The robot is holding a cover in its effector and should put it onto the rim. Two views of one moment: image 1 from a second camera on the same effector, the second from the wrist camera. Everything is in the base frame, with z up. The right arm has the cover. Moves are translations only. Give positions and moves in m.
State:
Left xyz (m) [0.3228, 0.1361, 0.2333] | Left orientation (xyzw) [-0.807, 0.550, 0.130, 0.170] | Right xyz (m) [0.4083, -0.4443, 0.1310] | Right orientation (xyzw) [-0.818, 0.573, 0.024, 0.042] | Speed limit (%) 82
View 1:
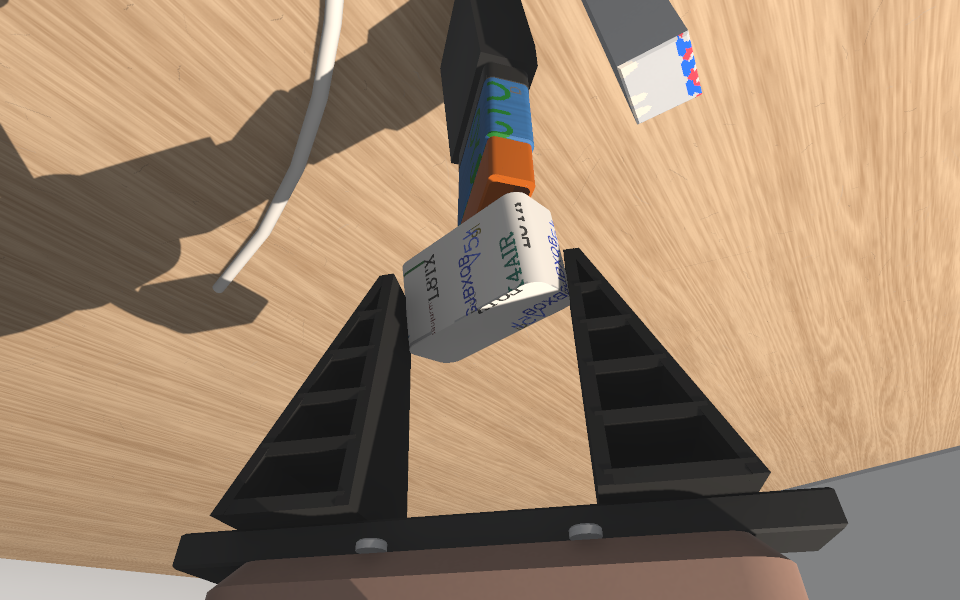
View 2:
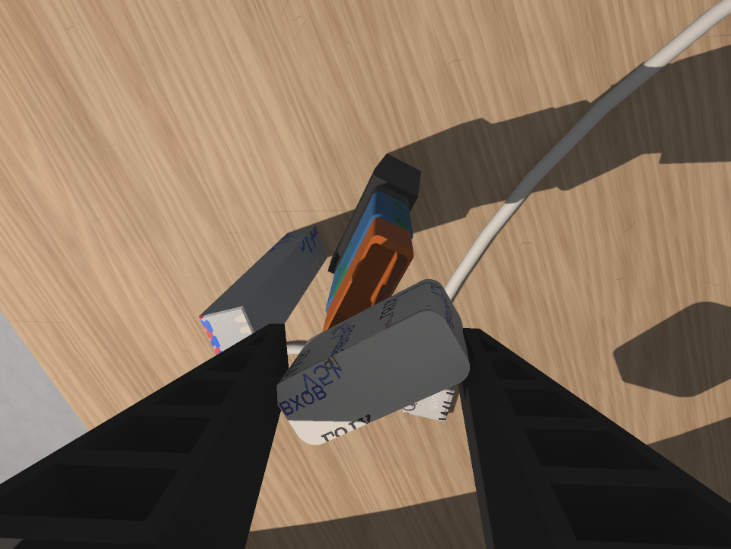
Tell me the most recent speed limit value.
82%
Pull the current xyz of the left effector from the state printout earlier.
[0.3228, 0.1361, 0.2333]
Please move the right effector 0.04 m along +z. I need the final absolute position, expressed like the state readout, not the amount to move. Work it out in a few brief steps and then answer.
Now at [0.4083, -0.4443, 0.1310]
Move by [0.0000, 0.0000, 0.0400]
x: 0.4083 + 0.0000 = 0.4083
y: -0.4443 + 0.0000 = -0.4443
z: 0.1310 + 0.0400 = 0.1710
Final answer: [0.4083, -0.4443, 0.1710]
